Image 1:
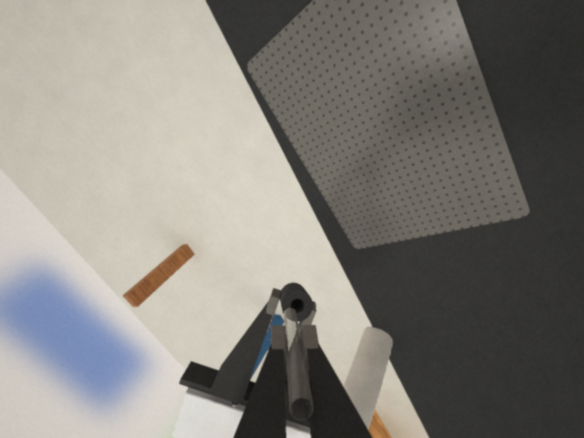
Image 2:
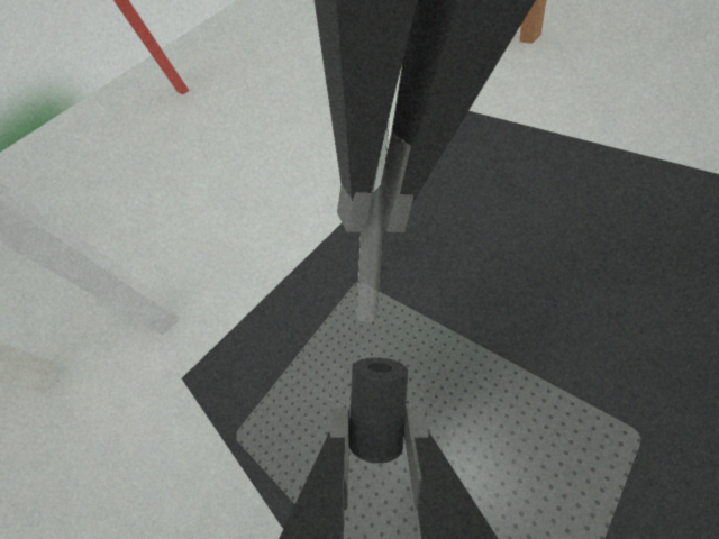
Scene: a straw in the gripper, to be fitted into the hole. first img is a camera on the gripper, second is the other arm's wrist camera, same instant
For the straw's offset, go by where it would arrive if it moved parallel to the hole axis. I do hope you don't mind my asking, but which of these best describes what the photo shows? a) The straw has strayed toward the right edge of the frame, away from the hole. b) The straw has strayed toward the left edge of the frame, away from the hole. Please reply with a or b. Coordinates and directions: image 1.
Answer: b
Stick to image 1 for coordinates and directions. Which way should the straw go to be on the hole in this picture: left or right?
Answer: right
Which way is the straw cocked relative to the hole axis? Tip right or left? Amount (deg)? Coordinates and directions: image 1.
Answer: 2° right
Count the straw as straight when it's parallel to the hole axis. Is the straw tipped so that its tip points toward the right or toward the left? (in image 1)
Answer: Its tip points toward the right.
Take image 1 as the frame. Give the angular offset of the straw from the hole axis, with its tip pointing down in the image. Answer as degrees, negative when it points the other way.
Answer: -6
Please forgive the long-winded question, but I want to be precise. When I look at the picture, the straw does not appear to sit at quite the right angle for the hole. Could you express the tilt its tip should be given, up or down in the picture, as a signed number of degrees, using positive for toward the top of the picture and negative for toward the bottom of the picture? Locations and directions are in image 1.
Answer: -6°
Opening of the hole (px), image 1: (297, 305)
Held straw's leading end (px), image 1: (290, 314)
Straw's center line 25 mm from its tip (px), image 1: (292, 331)
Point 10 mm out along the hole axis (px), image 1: (299, 309)
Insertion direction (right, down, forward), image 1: [-0.09, 0.07, 0.99]
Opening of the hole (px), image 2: (380, 367)
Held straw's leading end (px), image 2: (366, 318)
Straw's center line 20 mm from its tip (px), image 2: (369, 266)
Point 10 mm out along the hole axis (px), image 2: (381, 342)
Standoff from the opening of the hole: 20.4 mm
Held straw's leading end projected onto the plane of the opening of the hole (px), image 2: (364, 369)
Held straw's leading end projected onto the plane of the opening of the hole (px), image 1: (287, 306)
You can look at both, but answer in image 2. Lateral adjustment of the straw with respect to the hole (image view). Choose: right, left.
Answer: Right
